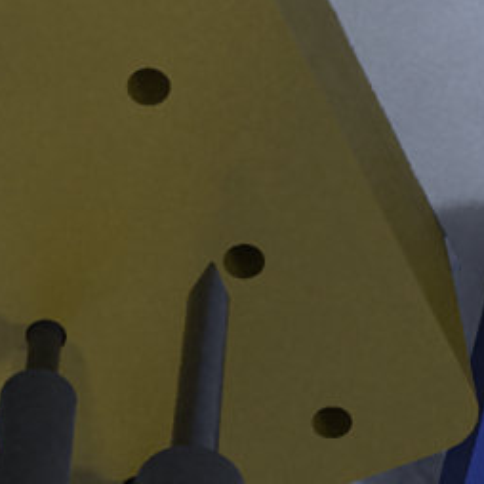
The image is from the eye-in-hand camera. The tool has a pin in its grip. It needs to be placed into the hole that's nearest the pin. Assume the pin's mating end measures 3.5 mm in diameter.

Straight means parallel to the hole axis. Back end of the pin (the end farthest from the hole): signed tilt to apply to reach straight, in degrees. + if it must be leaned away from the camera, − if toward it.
4°
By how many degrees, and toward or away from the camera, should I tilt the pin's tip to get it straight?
4 degrees, toward the camera.
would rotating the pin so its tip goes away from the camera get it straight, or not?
no
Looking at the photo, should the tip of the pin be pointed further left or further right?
It should be pointed further left.
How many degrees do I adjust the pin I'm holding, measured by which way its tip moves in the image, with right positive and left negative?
-3°
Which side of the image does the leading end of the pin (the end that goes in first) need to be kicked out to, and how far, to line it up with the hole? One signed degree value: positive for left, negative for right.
3°
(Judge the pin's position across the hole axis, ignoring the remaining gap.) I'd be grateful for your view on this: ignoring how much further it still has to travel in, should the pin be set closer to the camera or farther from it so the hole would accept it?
farther
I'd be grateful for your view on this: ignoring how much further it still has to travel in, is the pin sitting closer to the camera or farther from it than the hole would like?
closer
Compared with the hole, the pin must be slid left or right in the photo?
Left
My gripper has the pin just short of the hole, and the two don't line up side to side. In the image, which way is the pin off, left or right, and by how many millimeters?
Right, 6.3 mm
